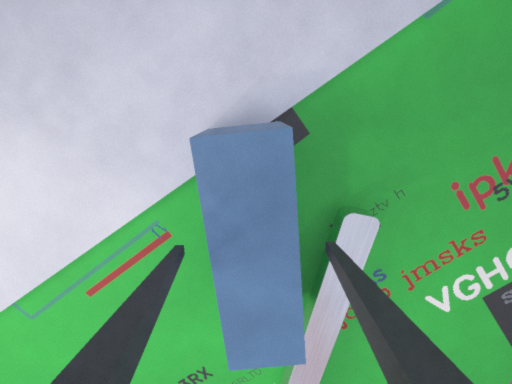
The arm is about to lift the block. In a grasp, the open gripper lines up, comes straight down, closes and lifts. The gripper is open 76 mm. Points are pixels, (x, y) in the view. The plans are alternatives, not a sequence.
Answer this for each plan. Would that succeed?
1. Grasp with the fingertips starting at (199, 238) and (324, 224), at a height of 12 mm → Yes.
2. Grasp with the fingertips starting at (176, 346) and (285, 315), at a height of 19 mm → No.
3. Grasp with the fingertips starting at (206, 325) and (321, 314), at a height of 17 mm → Yes.
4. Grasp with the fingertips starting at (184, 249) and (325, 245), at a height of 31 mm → Yes.
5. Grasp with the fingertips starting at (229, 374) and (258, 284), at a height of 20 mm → No.
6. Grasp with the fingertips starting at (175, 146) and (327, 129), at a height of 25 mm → Yes.
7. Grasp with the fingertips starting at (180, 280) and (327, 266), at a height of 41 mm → Yes.
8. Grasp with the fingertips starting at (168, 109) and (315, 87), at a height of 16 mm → No.
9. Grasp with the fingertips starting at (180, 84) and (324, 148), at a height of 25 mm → No.
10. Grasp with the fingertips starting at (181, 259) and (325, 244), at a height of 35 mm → Yes.
